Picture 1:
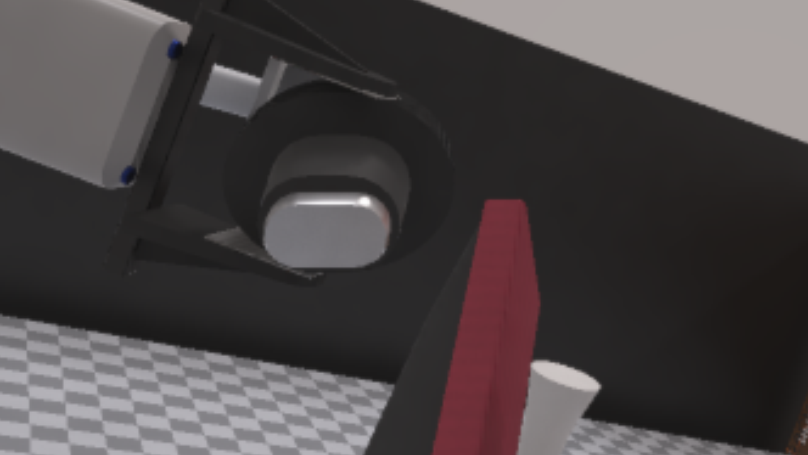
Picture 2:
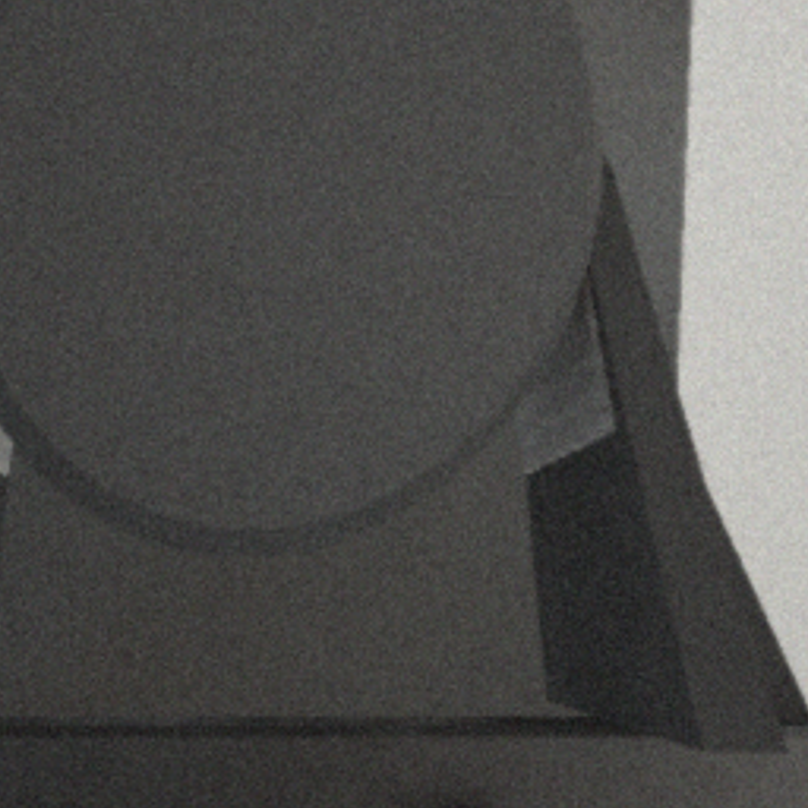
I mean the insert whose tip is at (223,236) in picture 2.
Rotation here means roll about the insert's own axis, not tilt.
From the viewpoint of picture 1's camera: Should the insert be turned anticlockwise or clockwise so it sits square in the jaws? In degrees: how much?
20 deg clockwise
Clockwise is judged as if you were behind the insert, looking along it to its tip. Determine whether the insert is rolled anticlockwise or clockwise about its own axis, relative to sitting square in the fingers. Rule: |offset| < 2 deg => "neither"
Clockwise
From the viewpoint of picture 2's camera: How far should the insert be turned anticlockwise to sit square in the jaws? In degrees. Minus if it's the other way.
20
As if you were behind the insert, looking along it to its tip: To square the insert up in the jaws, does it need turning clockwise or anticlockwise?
Anticlockwise
